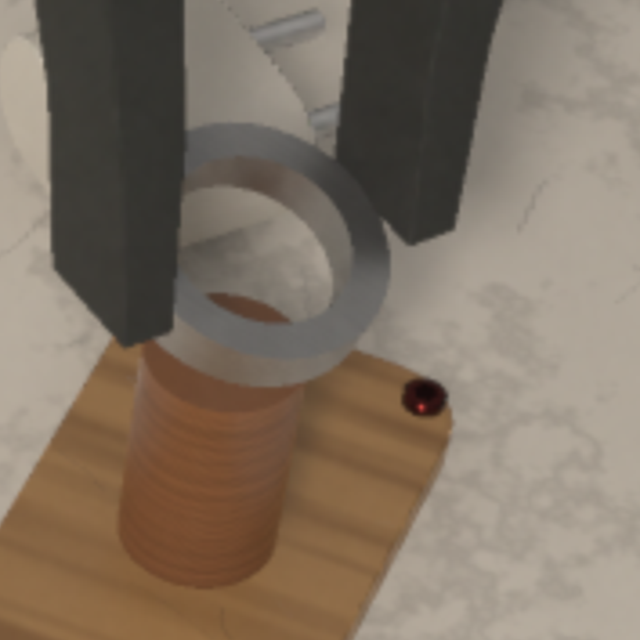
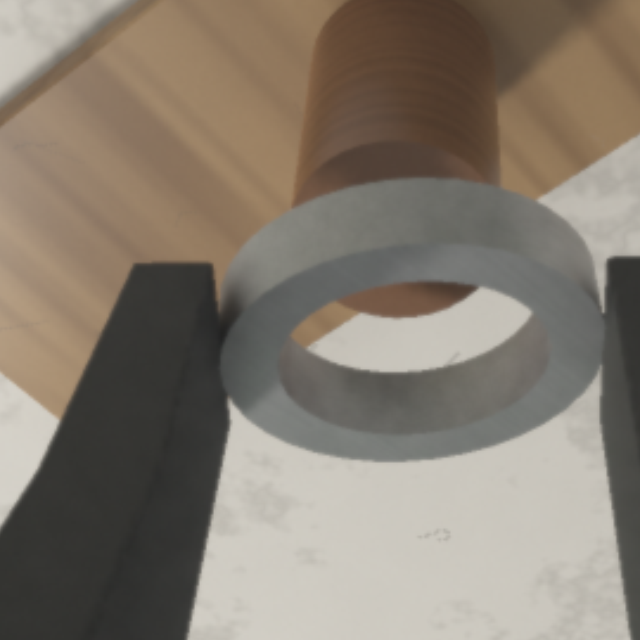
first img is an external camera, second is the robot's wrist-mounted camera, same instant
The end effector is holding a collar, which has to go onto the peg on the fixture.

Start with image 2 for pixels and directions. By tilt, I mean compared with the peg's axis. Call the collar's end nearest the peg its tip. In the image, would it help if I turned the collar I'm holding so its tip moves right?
Yes
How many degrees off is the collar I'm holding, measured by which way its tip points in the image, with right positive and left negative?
-6°
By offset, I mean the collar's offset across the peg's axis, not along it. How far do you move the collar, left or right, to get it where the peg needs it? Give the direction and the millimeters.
1 mm left
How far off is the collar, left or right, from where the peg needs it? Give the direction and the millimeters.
1 mm right
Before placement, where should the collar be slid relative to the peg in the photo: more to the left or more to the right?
It should be slid more to the left.
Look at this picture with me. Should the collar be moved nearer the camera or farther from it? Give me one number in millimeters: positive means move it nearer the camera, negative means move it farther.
-2 mm
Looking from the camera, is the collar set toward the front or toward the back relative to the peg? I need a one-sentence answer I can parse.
It is set toward the front.
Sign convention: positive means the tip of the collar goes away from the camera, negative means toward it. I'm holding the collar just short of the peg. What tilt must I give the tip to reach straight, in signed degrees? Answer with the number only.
17
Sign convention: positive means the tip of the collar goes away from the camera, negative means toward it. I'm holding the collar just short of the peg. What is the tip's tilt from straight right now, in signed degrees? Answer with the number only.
-17
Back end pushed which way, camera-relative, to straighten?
Toward the camera.
